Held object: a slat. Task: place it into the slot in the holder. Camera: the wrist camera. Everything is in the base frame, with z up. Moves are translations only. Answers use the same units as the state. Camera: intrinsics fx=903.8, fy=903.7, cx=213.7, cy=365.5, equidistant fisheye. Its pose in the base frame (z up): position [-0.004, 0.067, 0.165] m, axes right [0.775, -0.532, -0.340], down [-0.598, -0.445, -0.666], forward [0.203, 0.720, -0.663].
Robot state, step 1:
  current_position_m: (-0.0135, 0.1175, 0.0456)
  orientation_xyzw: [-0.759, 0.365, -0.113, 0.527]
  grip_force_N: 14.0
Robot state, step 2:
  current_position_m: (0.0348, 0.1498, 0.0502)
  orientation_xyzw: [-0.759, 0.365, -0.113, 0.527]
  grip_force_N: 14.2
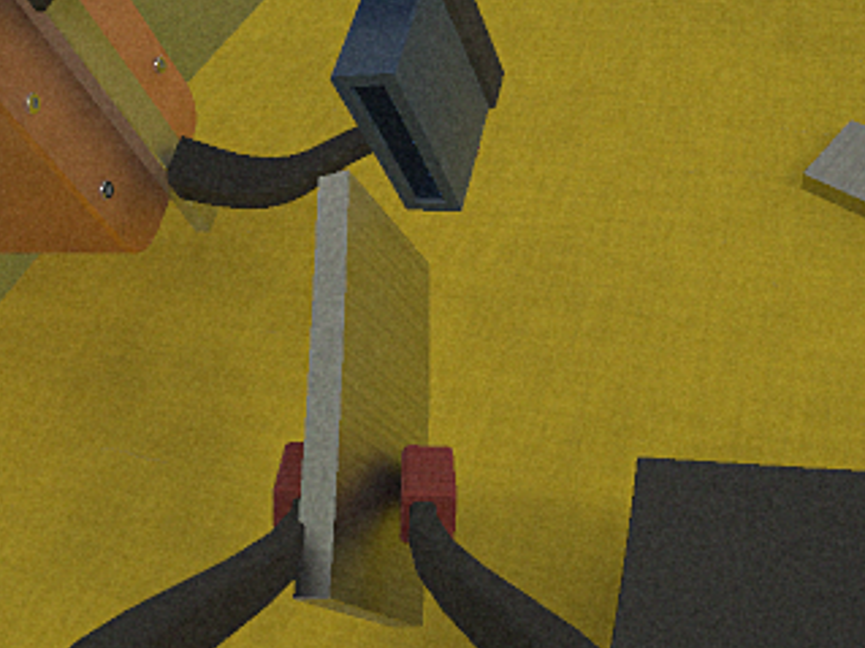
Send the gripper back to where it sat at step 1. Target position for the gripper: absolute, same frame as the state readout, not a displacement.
(-0.0135, 0.1175, 0.0456)

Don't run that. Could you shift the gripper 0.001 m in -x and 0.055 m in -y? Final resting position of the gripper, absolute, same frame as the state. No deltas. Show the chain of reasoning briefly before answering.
Now at (0.0348, 0.1498, 0.0502)
Move by (-0.0010, -0.0550, 0.0000)
x: 0.0348 - 0.0010 = 0.0338
y: 0.1498 - 0.0550 = 0.0948
z: 0.0502 + 0.0000 = 0.0502
So: (0.0338, 0.0948, 0.0502)

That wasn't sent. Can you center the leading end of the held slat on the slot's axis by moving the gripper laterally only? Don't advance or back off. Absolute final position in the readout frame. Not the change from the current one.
(0.0347, 0.1528, 0.0457)
